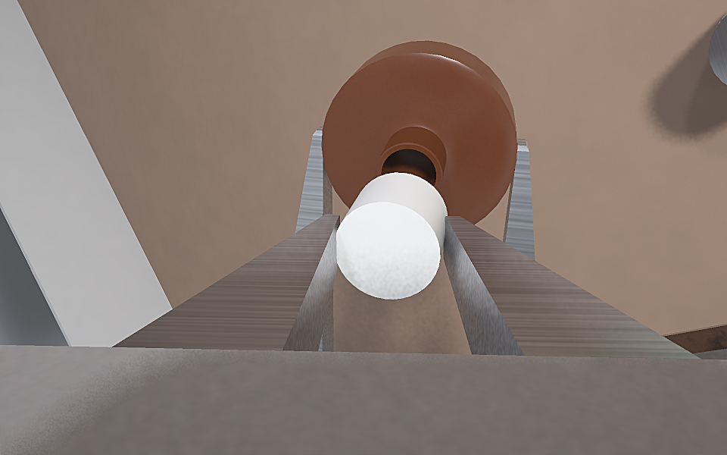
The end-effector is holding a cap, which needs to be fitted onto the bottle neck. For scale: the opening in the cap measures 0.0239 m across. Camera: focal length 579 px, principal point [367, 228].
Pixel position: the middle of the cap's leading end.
[400, 217]
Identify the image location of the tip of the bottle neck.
[408, 175]
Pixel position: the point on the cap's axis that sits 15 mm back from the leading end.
[392, 238]
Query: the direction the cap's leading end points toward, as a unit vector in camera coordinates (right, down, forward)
[0.21, -0.40, 0.89]
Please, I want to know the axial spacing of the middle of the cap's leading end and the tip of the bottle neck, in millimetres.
22.7
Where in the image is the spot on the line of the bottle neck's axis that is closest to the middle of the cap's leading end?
[398, 204]
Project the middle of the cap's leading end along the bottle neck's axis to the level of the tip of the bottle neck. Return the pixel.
[410, 186]
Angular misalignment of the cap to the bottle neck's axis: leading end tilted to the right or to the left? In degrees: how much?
2° right
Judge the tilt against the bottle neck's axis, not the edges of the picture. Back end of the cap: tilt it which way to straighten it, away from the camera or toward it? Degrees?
Away from the camera, 4°
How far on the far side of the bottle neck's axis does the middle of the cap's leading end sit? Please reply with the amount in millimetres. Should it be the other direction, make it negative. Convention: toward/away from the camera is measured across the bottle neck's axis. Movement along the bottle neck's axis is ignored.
3.6
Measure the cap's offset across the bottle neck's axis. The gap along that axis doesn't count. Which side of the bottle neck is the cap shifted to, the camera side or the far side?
The far side, 3.6 mm.
